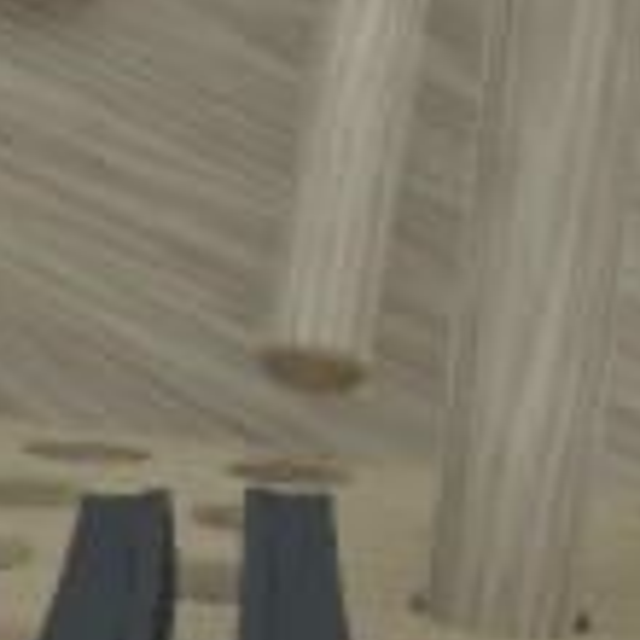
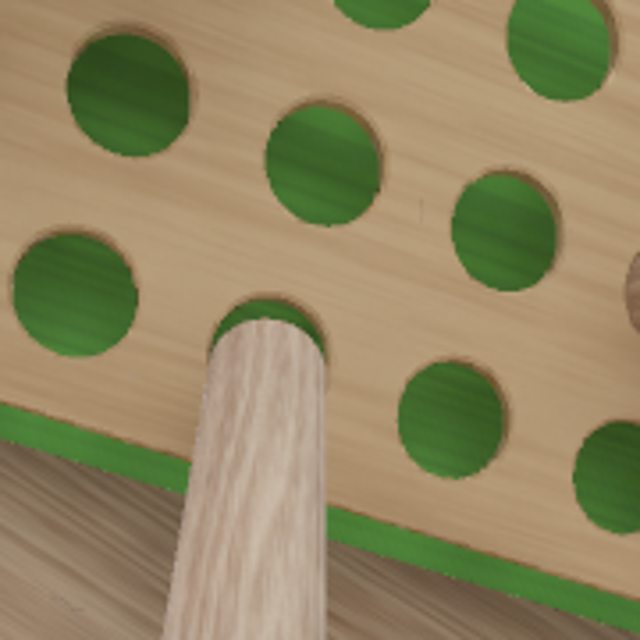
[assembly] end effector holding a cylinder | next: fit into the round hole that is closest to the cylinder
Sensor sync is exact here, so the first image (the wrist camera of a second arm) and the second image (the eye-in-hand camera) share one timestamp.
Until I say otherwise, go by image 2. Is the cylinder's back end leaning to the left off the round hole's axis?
Yes

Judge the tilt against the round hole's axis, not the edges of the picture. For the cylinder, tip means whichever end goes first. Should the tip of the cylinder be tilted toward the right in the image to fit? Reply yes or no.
no

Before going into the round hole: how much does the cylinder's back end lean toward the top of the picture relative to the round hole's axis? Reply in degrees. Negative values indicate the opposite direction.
-30

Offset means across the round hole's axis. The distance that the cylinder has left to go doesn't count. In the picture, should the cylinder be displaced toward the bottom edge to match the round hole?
No

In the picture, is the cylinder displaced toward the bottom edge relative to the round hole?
Yes

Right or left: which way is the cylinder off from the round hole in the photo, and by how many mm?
Left, 2.9 mm

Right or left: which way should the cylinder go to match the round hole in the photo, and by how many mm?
Right, 2.9 mm
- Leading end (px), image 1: (312, 374)
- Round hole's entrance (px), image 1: (289, 471)
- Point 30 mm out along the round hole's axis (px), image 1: (307, 270)
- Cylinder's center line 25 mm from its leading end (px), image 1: (336, 228)
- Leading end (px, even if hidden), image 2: (267, 373)
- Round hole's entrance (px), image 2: (271, 357)
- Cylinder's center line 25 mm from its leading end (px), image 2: (260, 446)
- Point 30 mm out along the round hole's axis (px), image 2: (305, 326)
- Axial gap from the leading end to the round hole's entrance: 1.43 cm
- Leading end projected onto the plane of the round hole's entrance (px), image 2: (253, 385)
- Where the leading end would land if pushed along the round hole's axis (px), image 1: (303, 466)

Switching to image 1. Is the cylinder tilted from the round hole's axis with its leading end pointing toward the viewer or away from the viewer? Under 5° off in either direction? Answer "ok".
Toward

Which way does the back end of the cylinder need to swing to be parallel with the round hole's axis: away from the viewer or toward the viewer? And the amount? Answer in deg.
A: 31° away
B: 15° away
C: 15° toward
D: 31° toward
D
